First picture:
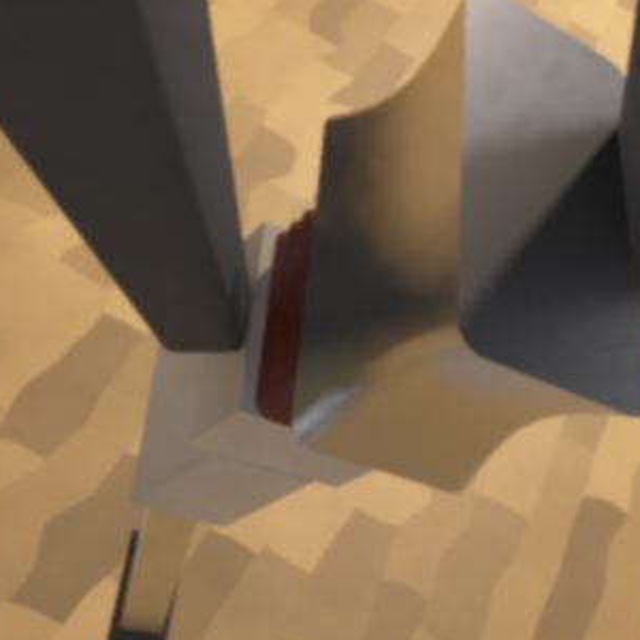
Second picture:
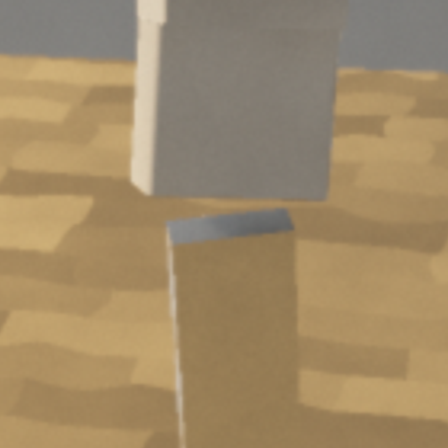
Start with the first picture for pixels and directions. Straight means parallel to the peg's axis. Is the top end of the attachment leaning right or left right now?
Right

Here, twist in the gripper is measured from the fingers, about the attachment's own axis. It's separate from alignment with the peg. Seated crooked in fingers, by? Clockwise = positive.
+2.9°

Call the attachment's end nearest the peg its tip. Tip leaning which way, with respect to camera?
Away from the camera.

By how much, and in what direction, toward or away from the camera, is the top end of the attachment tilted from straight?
7.8° toward the camera

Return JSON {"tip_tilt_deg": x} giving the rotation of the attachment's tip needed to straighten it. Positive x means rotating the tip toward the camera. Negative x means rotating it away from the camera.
{"tip_tilt_deg": 7.8}

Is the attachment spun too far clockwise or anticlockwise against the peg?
anticlockwise

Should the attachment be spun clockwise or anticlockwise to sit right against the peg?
clockwise

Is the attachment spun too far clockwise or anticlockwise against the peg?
anticlockwise
